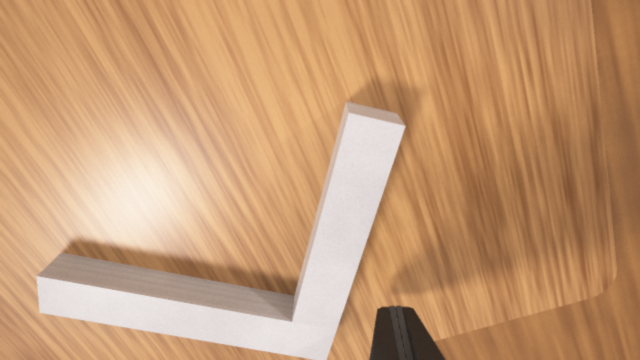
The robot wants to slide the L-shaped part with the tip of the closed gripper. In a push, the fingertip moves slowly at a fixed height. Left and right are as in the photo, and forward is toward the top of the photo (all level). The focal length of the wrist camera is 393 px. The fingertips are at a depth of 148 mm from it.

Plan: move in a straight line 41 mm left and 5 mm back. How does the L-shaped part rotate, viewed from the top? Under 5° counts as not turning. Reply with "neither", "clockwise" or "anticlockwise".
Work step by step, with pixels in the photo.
The push goes from (394, 312) to (285, 321).
In the photo, it goes mostly left.
The center of mass is at (253, 274). Projected to the push's height, it's at (252, 278).
The push's line passes below the center of mass.
Pushing left, below the center of mass, turns it clockwise.
Answer: clockwise
